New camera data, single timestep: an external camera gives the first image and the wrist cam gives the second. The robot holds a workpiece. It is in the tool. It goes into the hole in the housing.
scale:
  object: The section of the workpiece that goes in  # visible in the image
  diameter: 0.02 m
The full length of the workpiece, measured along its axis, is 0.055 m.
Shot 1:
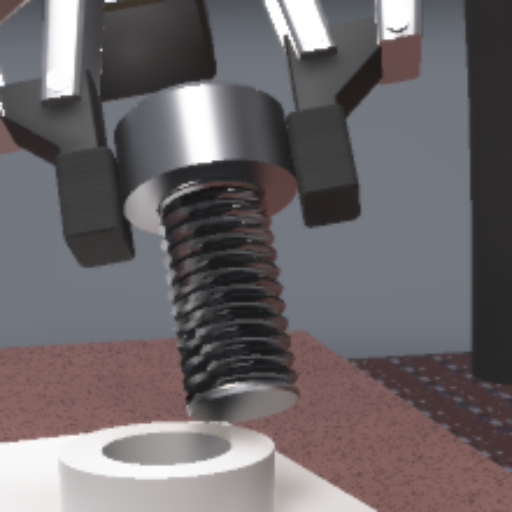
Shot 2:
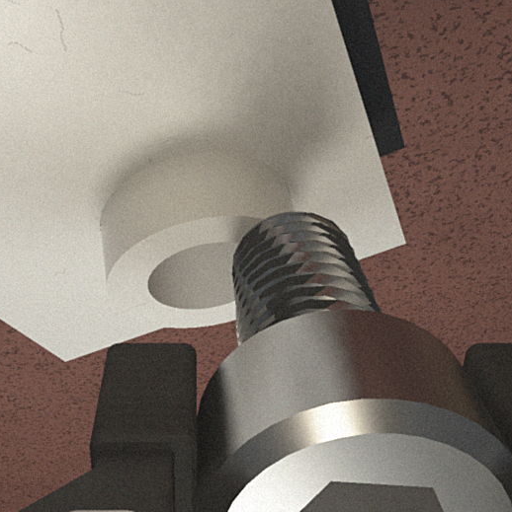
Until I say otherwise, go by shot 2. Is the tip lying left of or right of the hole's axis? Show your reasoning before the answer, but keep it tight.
Tip at (291, 264), hole at (208, 278)
Gap along the axis ≈ 4.7 mm
Pushed straight in, it lands at (285, 240)
Its miss has a component of 83.2 px right
Scale that way ≈ 5.93 px/mm
Offset = 83.2 / 5.93 = 14.0 mm
=> right
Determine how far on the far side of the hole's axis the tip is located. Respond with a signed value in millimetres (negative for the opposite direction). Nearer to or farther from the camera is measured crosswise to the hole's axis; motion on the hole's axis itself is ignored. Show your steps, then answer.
Shot 2: tip at (291, 264), hole at (208, 278)
Shot 1: tip at (244, 406), hole at (166, 447)
Let g be the gap along the axis, d the offset away from shot 2's camera, and s the offset to the right in shot 2
s ≈ 14.0 mm
In shot 2 it looks 0.5 mm out along the axis: 0.86 g + 0.52 d - 0.03 s = 0.5
In shot 1 it looks 6.4 mm out along the axis: 0.97 g - 0.25 d + 0.03 s = 6.4
Solving: g = 4.6 mm, d = -5.9 mm
=> -5.9
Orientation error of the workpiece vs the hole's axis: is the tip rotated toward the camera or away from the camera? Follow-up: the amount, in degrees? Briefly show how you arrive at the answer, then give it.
If it were straight, the workpiece would be seen about 59° from end-on
It's seen about 29° from end-on
Its rear end leans 59 - 29 = 30° toward the camera, so its tip points away from the camera
=> away, 30°
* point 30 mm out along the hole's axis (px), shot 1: (160, 264)
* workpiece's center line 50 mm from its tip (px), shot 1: (201, 141)
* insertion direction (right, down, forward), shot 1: [0.02, 0.98, 0.19]
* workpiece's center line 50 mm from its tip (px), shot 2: (355, 507)
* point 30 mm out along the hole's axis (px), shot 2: (243, 447)
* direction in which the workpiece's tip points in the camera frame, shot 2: [0.00, -0.43, 0.90]
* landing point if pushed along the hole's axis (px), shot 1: (245, 433)
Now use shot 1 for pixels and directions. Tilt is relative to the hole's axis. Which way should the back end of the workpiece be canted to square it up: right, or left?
It should be canted right.
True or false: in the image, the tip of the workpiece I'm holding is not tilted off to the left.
True
